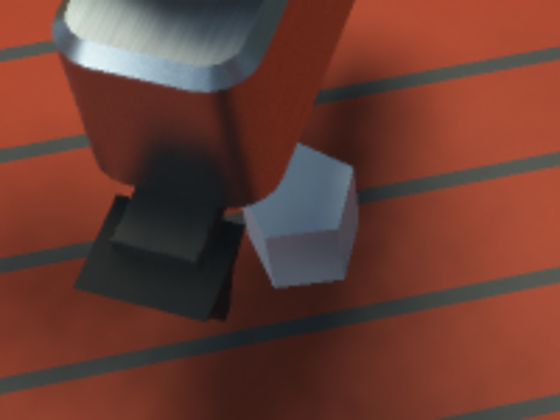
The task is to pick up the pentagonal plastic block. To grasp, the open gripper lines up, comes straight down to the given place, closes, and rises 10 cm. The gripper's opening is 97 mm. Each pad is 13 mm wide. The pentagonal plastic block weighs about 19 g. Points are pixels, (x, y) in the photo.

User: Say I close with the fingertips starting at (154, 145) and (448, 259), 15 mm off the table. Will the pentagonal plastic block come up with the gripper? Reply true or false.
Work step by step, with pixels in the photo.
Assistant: Way in: clear.
The fingers overlap it by 14 mm from their tips.
Width at the pads: 32 mm
Once gripped, the pads press on it about 5° from head-on.
Weight: about 19 g
Center of mass: (301, 217), 4 mm horizontally from the middle of where it's gripped
The pads can hold that.
Answer: true
